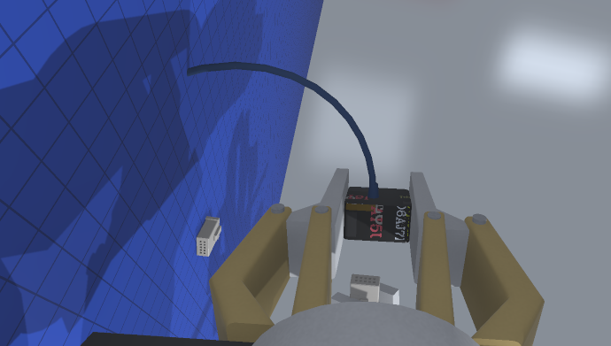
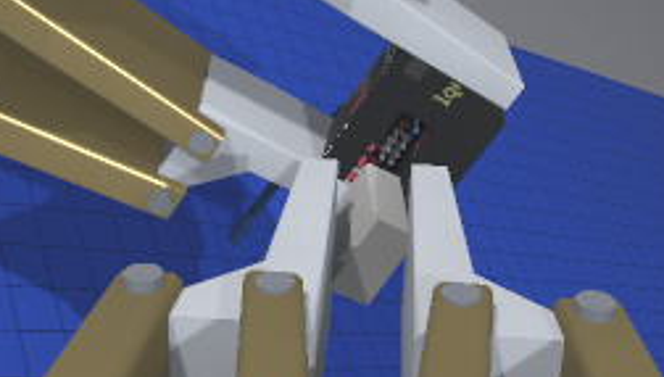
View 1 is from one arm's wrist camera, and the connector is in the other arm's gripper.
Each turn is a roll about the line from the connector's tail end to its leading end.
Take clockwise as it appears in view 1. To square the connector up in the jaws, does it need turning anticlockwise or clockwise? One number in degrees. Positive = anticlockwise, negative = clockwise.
-29
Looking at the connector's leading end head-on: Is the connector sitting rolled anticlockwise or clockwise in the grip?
Anticlockwise
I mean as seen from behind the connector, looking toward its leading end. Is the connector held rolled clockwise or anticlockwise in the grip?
Clockwise
